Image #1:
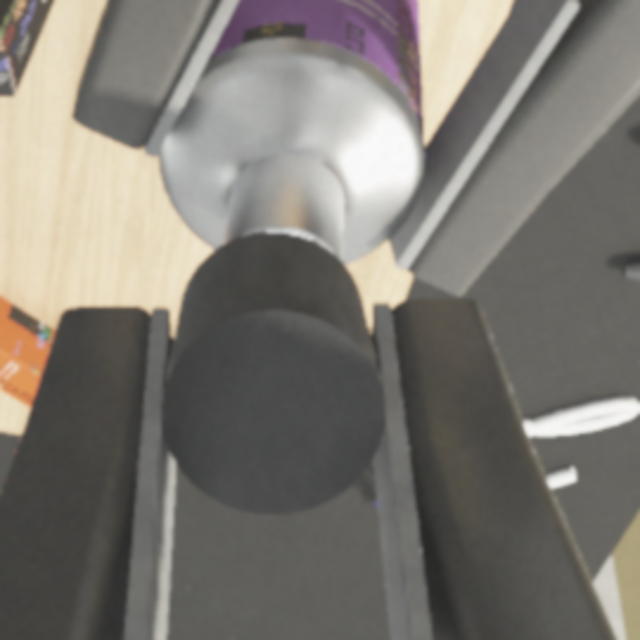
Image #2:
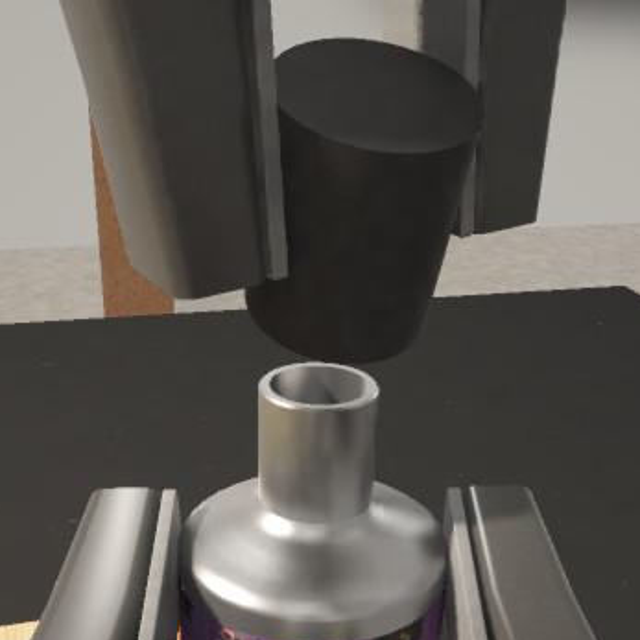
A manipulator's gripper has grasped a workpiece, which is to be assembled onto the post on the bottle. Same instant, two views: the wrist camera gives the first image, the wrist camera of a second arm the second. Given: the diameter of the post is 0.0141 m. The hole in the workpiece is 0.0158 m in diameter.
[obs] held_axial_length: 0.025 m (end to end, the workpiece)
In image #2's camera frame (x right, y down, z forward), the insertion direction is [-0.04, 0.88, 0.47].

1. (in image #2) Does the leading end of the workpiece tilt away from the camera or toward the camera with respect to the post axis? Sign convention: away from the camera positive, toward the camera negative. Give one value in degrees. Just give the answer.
21

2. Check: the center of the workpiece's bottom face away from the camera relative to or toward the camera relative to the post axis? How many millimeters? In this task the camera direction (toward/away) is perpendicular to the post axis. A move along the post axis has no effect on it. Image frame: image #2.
toward, 2.3 mm

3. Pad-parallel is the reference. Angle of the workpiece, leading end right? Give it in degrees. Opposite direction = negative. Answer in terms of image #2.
0

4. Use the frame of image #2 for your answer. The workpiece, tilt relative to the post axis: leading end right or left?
left

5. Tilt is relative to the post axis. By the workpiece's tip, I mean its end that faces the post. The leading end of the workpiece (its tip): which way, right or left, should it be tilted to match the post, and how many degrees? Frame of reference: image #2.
Right, 7°
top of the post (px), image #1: [279, 276]
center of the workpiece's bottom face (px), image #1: [271, 319]
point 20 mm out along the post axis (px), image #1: [267, 399]
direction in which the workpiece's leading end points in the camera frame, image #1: [-0.03, -0.35, 0.94]
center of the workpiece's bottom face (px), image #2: [335, 303]
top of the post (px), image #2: [318, 384]
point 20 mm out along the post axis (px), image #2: [324, 211]
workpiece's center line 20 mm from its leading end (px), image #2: [367, 138]
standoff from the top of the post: 10.7 mm
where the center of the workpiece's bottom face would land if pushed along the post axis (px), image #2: [332, 393]
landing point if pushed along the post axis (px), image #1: [278, 257]
